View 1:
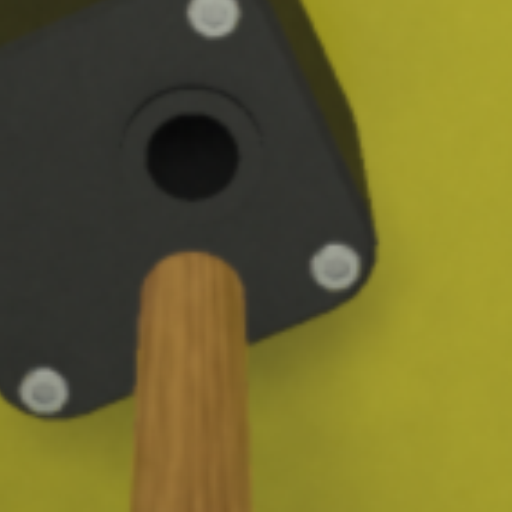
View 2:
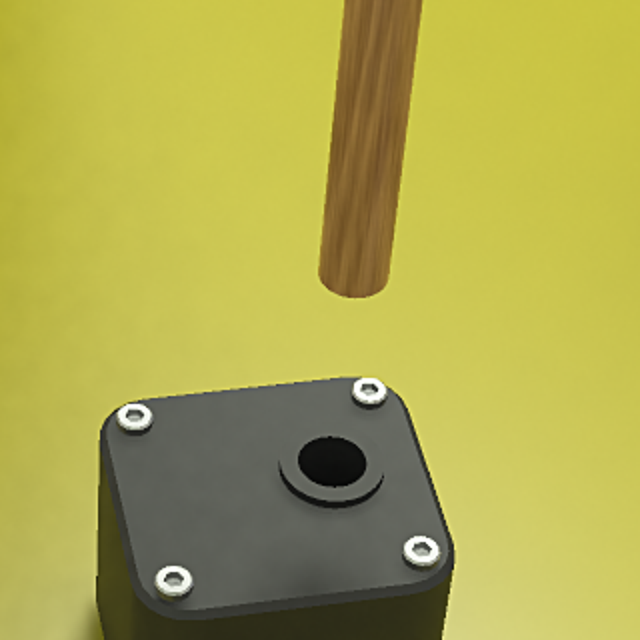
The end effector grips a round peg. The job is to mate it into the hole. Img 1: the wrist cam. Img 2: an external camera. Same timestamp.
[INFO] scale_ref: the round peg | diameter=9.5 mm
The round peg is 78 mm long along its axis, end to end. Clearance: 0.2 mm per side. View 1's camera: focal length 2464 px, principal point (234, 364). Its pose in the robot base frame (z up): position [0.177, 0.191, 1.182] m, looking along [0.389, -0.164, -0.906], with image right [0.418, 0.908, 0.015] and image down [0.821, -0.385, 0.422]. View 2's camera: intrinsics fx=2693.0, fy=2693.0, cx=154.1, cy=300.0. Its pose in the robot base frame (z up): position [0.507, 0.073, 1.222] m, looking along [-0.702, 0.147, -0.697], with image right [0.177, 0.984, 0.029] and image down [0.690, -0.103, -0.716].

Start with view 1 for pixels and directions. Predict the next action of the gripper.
It's lined up and straight, so push it straight in.
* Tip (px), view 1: (192, 300)
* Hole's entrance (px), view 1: (192, 157)
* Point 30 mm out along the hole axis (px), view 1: (191, 267)
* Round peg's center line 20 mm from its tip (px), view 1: (192, 395)
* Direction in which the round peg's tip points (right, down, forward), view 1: [-0.01, -0.42, 0.91]
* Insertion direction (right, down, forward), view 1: [-0.01, -0.42, 0.91]
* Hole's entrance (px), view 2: (332, 461)
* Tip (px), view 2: (353, 273)
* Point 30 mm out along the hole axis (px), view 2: (349, 311)
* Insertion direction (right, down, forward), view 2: [-0.03, 0.72, 0.70]
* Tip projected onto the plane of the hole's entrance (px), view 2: (332, 462)
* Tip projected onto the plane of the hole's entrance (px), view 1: (192, 158)
